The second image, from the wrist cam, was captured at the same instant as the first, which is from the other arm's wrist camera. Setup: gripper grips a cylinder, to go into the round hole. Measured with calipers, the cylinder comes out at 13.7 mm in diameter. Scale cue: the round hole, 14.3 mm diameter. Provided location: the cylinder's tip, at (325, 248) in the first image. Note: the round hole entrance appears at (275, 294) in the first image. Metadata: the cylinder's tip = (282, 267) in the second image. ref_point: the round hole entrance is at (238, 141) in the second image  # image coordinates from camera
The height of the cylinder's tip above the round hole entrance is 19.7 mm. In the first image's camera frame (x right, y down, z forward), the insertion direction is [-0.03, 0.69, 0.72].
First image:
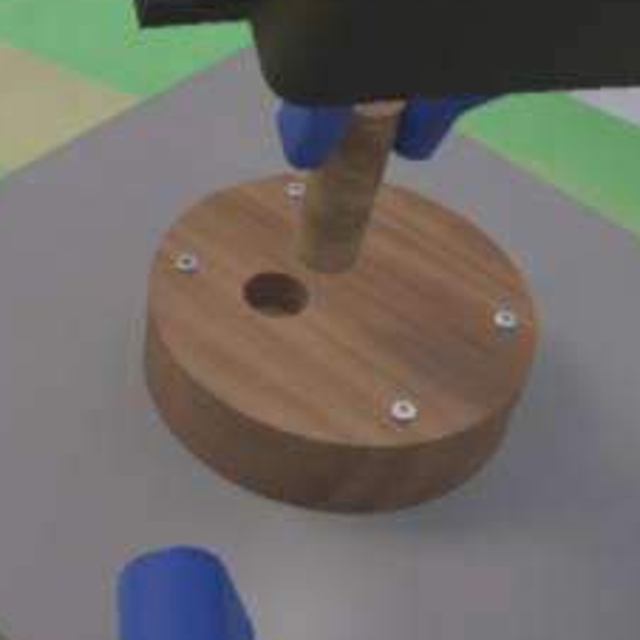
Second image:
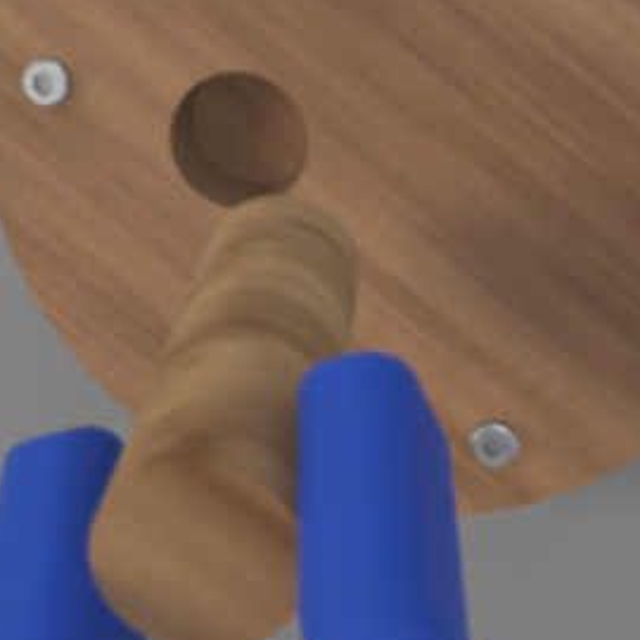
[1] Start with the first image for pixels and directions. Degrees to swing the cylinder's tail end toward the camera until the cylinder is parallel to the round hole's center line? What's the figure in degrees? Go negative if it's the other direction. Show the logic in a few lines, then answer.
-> If it were straight, the cylinder would be seen about 50° from end-on
It's seen about 44° from end-on
Its tail end leans 50 - 44 = 6° toward the camera, so its leading end points away from the camera
Final answer: -6
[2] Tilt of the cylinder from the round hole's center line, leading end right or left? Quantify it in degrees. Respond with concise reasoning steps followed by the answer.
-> Leading end at (325, 248)
30 mm back along its center line: (354, 140)
If it were straight, that would be at (347, 127)
The difference has a component of 8.8 px right
At about 5.42 px/mm, that's 8.8 / 5.42 = 1.6 mm
Its tail end leans asin(1.6 / 30) = 3° that way, so its leading end points left
Final answer: Left, 3°
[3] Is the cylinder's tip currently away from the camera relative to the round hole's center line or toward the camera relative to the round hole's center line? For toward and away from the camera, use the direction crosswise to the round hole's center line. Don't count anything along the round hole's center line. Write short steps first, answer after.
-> The first image: leading end at (325, 248), round hole at (275, 294)
The second image: leading end at (282, 267), round hole at (238, 141)
Let g be the gap along the axis, d the offset away from the first image's camera, and s the offset to the right in the first image
s ≈ 8.4 mm
In the first image it looks 10.6 mm out along the axis: 0.74 g + 0.67 d - 0.01 s = 10.6
In the second image it looks 6.0 mm out along the axis: 0.3 g - 0.8 d - 0.53 s = 6.0
Solving: g = 19.6 mm, d = -5.7 mm
Final answer: Toward
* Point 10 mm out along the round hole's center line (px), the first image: (281, 259)
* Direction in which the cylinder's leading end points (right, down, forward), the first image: [-0.06, 0.60, 0.80]
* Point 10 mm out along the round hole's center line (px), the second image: (218, 165)
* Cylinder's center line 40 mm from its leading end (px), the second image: (204, 539)
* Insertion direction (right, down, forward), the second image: [0.15, -0.23, 0.96]
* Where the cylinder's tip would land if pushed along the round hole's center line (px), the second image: (314, 205)
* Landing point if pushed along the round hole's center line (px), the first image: (311, 318)
